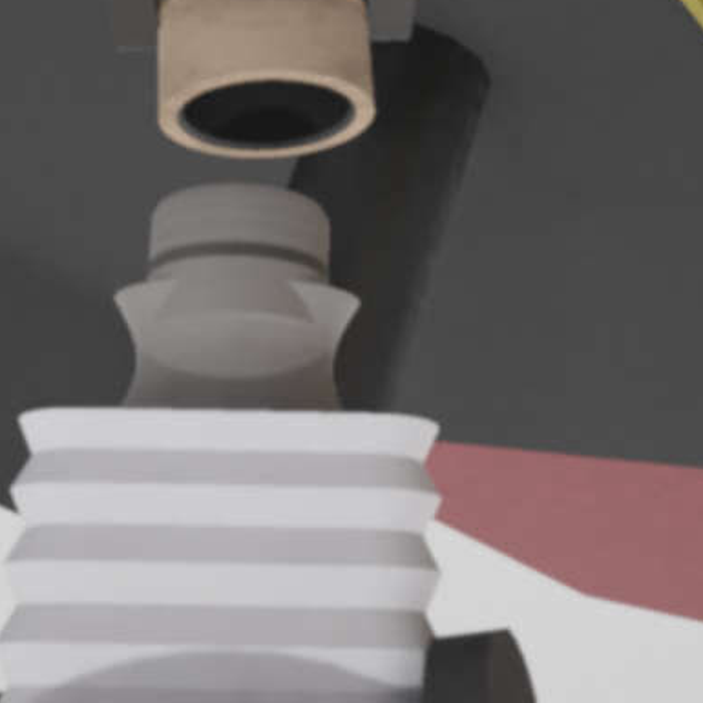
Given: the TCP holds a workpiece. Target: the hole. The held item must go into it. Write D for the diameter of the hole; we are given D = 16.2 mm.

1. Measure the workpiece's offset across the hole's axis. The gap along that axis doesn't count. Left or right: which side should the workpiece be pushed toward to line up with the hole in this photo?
right
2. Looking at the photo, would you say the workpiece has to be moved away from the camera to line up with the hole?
Yes
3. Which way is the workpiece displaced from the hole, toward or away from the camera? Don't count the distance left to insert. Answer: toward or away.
toward
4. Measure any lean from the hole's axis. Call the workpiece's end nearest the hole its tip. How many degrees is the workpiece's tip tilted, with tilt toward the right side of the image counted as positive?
4°
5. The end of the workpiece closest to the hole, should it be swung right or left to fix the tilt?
It should be swung left.
